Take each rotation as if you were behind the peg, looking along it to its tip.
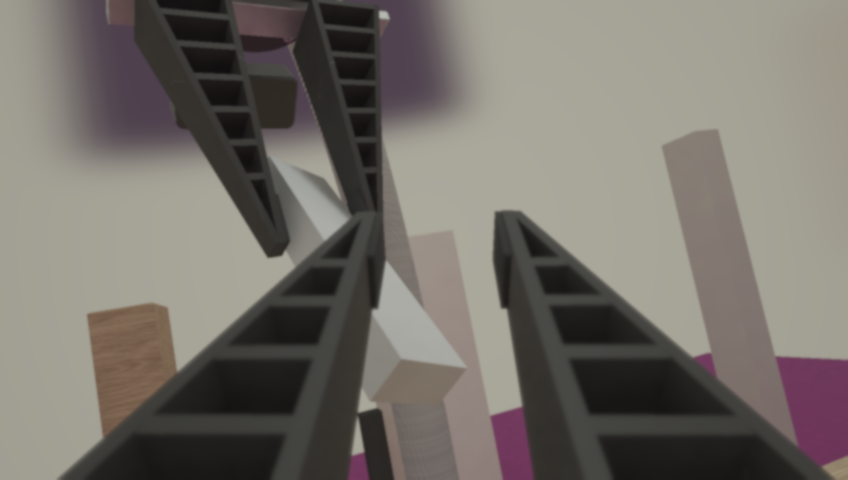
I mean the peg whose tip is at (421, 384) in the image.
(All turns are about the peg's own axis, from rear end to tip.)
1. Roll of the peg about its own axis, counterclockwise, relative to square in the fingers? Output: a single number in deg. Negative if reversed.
25.4
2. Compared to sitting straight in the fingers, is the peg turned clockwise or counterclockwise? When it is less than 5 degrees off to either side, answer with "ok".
Counterclockwise
